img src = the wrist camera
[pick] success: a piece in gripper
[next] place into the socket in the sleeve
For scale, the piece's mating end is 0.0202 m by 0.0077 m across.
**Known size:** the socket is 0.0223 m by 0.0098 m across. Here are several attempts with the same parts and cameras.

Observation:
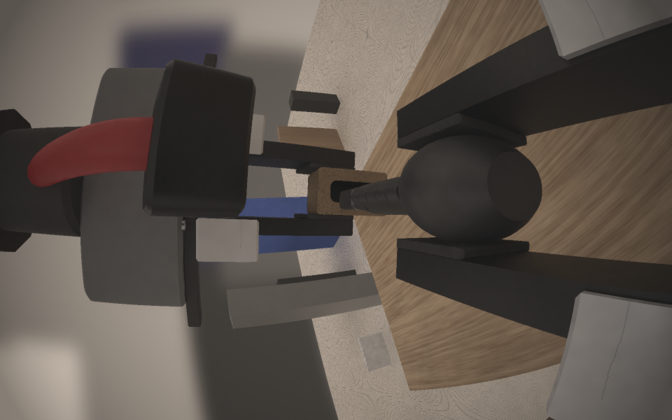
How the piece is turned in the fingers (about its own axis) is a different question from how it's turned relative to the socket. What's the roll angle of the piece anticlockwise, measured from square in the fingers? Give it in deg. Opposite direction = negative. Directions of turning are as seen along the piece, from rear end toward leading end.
0
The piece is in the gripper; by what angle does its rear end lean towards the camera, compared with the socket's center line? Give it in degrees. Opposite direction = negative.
0
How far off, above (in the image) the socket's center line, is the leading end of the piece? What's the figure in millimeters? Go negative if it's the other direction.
-4.2
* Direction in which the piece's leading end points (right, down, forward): [-0.28, 0.01, 0.96]

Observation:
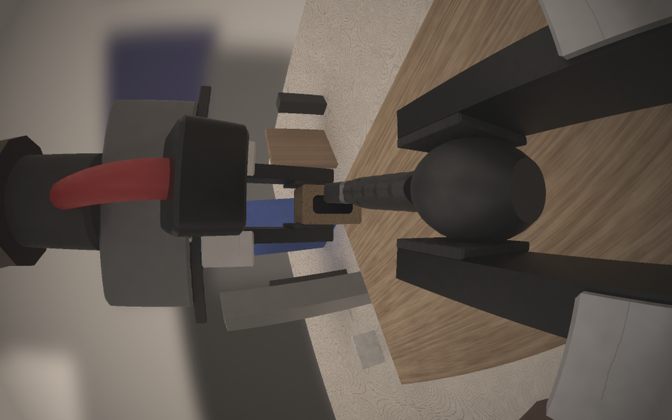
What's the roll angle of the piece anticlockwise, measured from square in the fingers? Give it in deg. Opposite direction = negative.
0
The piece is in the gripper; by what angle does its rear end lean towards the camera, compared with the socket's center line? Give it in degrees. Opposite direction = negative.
-6
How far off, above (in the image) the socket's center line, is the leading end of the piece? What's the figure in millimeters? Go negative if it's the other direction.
4.0
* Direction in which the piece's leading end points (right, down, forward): [-0.43, -0.04, 0.90]

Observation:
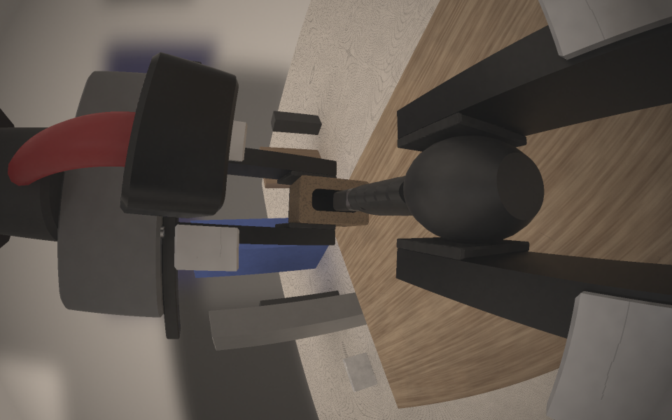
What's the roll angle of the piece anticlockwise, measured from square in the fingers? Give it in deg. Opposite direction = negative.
0
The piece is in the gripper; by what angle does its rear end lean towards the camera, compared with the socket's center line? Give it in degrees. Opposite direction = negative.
1
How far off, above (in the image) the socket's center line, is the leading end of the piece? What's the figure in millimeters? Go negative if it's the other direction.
-2.9
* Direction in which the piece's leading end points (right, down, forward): [-0.34, 0.01, 0.94]

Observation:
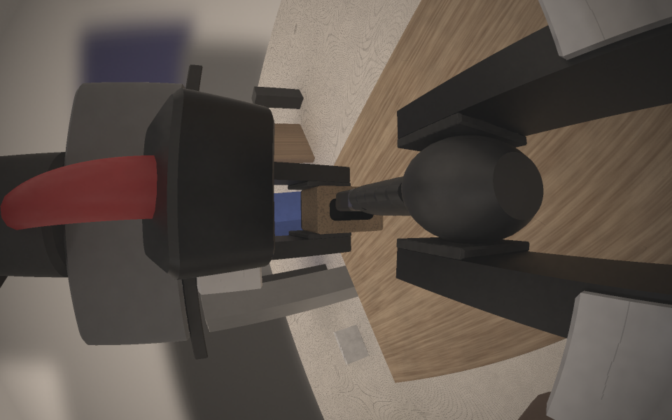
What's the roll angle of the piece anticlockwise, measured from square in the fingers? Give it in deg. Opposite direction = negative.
0
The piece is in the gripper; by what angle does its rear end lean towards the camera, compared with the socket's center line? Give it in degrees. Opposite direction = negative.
5
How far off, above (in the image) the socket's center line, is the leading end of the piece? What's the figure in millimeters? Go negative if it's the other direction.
3.0
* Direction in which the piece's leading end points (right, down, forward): [-0.32, 0.01, 0.95]
